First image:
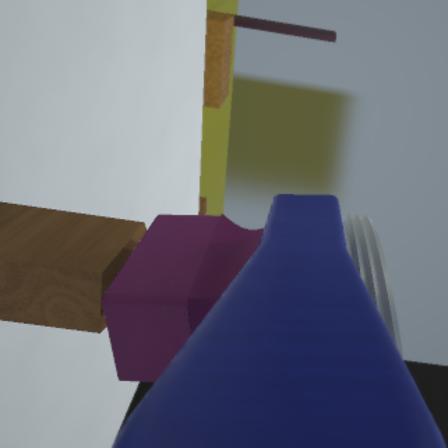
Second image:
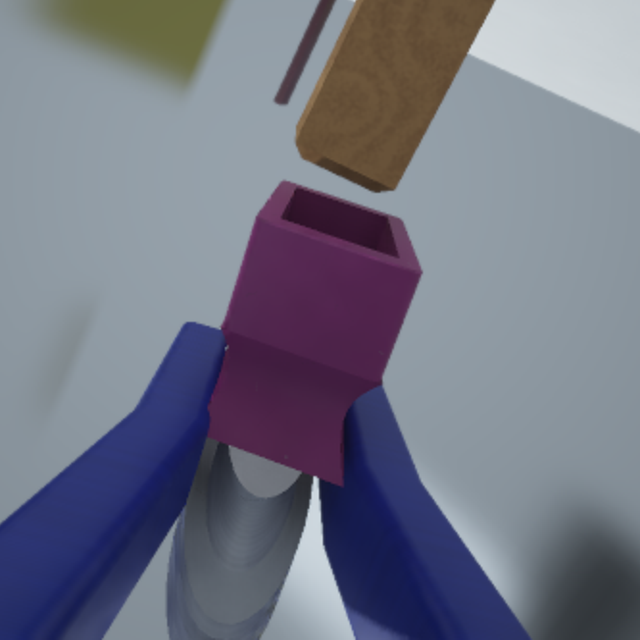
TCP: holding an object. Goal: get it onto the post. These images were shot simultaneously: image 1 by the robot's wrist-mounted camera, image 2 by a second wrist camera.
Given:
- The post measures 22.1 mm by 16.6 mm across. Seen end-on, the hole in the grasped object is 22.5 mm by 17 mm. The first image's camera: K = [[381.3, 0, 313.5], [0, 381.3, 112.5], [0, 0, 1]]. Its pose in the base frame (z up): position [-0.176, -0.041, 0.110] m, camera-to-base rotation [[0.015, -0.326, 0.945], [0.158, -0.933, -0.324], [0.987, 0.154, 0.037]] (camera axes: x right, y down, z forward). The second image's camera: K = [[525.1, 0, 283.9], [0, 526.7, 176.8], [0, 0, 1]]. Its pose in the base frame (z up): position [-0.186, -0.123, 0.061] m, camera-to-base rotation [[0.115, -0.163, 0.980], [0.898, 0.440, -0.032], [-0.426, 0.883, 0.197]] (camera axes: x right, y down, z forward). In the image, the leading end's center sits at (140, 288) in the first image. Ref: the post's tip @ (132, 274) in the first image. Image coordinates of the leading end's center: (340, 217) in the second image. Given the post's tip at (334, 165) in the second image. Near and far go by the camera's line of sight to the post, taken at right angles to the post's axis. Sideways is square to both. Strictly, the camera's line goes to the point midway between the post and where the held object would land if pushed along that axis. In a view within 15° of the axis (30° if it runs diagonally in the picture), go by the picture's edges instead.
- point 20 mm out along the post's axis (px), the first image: (209, 284)
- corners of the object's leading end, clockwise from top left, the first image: (158, 211), (168, 282), (118, 385), (99, 298)
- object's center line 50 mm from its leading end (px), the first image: (353, 292)
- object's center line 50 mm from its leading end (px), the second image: (250, 480)
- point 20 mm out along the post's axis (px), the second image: (284, 265)
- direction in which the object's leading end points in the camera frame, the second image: [0.29, -0.93, -0.20]
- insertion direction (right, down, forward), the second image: [0.43, -0.88, -0.20]
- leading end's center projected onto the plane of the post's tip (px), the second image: (358, 184)
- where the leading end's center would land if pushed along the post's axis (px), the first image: (115, 285)
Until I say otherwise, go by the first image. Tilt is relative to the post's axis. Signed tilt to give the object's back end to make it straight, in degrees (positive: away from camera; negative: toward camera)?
+5°
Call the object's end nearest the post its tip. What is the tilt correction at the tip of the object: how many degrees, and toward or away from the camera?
5° toward the camera
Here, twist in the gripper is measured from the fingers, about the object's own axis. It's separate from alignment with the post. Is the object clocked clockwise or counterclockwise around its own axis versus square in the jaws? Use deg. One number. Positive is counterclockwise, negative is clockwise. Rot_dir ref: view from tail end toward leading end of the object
7
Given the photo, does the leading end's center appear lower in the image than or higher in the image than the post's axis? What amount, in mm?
lower, 3.0 mm
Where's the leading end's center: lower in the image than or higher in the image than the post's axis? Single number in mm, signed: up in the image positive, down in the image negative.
-3.0
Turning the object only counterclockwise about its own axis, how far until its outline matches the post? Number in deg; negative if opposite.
-6
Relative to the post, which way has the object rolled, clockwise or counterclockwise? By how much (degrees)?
counterclockwise, 6°
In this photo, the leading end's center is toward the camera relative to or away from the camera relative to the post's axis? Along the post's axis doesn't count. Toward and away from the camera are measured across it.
toward
